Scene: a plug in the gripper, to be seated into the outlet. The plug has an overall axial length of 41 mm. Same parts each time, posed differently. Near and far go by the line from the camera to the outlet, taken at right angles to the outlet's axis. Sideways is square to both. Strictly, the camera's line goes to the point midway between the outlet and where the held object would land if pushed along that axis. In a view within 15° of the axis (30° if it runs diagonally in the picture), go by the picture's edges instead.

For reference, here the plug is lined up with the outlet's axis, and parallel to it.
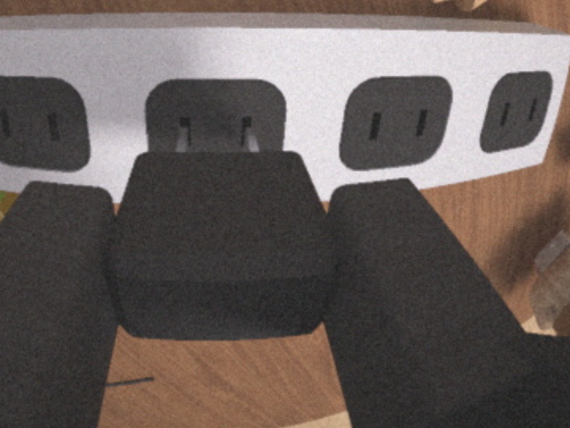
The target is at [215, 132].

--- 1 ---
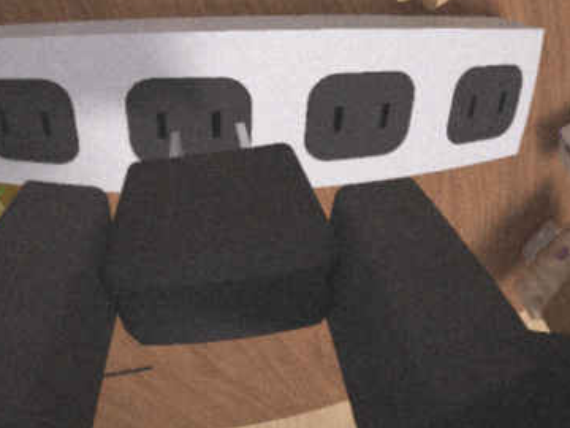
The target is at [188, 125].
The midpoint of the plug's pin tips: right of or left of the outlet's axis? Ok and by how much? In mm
4.6 mm right
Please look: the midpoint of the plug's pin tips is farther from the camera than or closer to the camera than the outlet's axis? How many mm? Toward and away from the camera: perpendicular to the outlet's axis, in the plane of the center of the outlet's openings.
2.7 mm closer

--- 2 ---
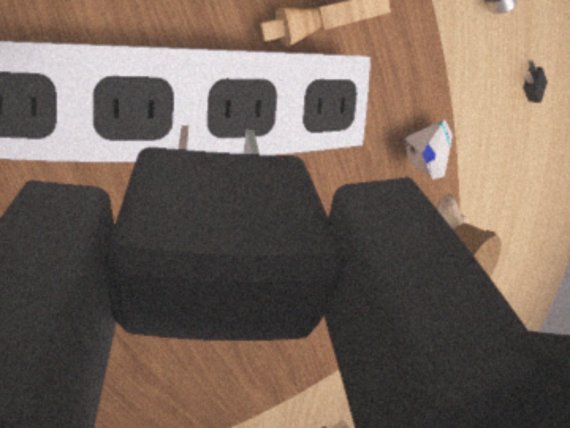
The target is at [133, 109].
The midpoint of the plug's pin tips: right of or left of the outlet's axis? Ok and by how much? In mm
9.6 mm right
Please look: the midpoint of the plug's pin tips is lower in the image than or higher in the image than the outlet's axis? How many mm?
4.8 mm higher

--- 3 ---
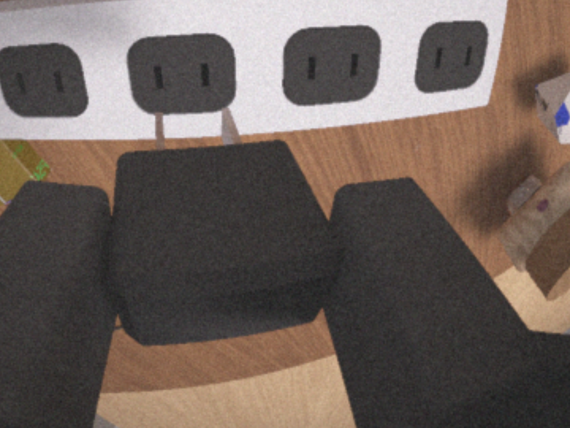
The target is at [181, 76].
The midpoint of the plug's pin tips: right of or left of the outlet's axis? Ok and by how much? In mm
3.5 mm right
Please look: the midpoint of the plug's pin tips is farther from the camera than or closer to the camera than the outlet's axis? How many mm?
3.5 mm closer

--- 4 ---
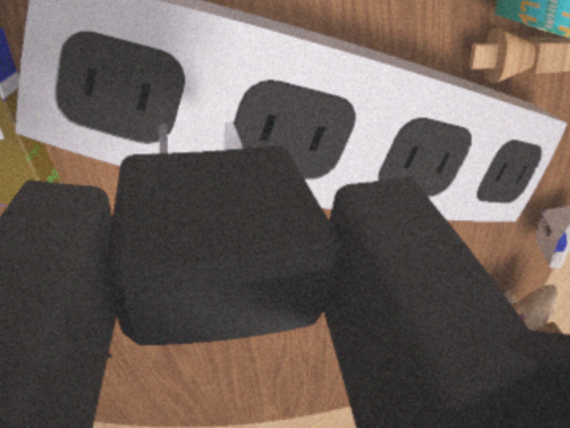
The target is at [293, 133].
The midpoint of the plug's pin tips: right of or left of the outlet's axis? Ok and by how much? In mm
20.5 mm left
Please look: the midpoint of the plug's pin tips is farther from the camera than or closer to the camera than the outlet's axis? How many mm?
10.7 mm closer

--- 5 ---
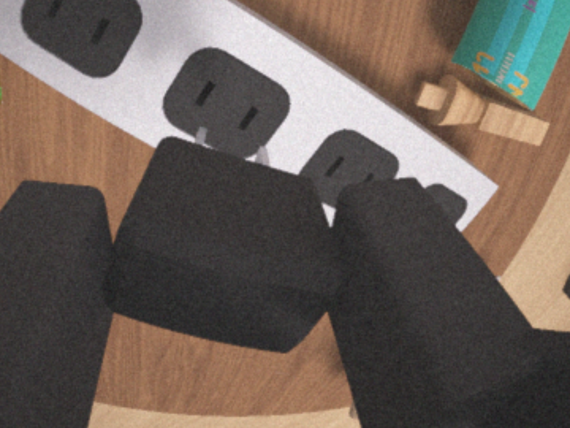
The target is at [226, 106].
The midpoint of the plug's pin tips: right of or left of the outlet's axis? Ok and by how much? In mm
0.7 mm left
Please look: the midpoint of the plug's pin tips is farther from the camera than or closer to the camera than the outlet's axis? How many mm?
1.5 mm farther

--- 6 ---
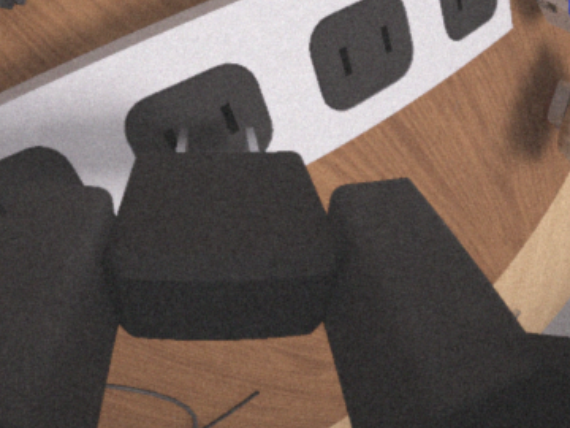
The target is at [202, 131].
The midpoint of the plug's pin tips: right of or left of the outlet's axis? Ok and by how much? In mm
1.5 mm right
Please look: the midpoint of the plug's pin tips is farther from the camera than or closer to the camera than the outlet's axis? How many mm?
1.7 mm farther

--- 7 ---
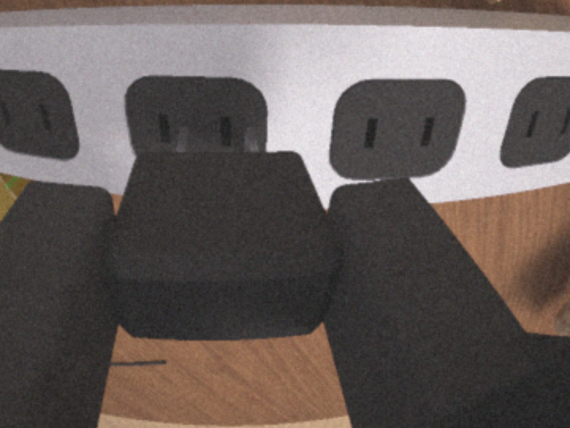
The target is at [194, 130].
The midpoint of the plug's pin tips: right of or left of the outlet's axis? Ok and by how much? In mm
4.8 mm right
